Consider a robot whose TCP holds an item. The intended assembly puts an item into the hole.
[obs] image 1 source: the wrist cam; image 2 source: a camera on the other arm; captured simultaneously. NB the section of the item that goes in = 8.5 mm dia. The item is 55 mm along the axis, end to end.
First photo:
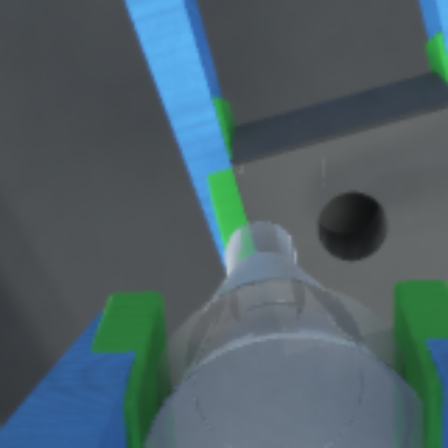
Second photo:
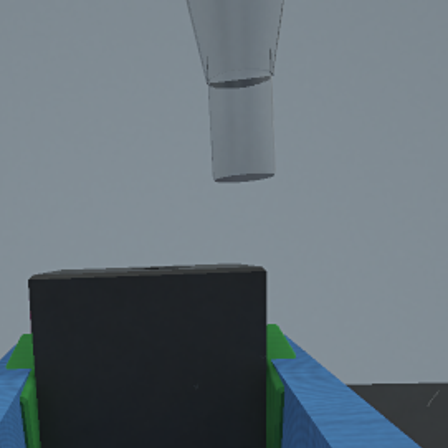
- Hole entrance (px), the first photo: (352, 227)
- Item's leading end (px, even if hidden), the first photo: (260, 253)
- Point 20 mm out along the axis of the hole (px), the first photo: (365, 274)
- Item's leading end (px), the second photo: (244, 178)
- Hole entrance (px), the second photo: (161, 268)
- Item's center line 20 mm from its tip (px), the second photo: (237, 19)
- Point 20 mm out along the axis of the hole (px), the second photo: (156, 121)
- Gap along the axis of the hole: 12 mm
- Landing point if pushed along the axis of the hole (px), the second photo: (244, 265)
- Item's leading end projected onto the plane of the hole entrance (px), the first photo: (260, 227)
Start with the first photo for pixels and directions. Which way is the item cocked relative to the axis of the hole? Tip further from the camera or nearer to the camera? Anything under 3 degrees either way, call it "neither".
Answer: neither
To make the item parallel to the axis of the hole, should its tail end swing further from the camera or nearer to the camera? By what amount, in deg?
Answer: Nearer, 1 degree
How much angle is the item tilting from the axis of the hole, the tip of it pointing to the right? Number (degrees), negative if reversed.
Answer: -2
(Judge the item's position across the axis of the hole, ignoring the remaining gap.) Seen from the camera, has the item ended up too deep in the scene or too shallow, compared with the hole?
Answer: Too shallow
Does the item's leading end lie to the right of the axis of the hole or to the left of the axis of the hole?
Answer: Left
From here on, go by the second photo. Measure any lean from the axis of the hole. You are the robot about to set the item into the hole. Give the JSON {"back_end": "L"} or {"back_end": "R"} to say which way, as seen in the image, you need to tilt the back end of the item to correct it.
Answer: {"back_end": "R"}
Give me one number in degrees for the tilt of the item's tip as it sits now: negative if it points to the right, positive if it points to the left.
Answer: -2°
